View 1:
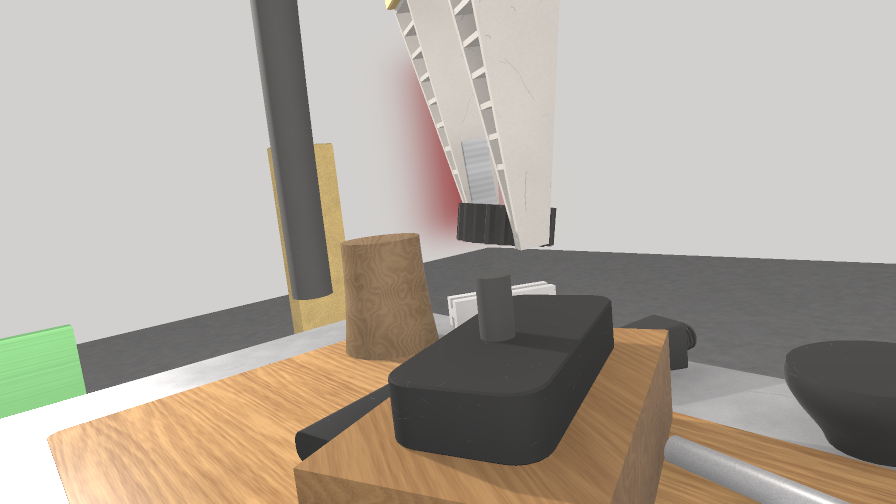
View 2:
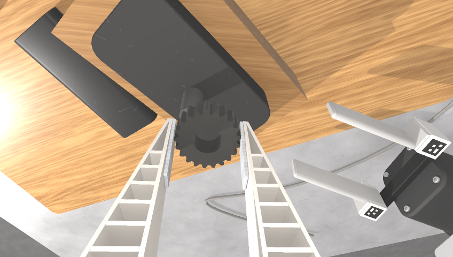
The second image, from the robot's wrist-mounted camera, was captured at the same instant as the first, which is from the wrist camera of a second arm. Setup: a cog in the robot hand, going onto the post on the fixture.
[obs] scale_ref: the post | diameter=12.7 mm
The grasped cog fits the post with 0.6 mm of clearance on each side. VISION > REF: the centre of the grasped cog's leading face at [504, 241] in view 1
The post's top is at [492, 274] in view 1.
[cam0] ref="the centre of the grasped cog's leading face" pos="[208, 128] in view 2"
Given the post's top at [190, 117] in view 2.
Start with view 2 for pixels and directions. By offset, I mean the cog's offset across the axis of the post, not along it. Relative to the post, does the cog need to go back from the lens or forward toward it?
Back from the lens, 2.4 mm.
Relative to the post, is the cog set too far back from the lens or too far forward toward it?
Too far forward toward the lens, 2.4 mm.
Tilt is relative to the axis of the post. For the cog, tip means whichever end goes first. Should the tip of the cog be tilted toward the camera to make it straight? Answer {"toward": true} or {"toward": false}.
{"toward": true}
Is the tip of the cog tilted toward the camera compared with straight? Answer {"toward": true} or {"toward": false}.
{"toward": false}
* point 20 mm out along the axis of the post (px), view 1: [486, 218]
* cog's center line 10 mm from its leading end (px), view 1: [506, 211]
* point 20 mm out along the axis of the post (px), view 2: [187, 140]
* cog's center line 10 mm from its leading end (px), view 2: [207, 138]
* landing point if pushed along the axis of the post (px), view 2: [208, 115]
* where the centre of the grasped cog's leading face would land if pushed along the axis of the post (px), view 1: [508, 278]
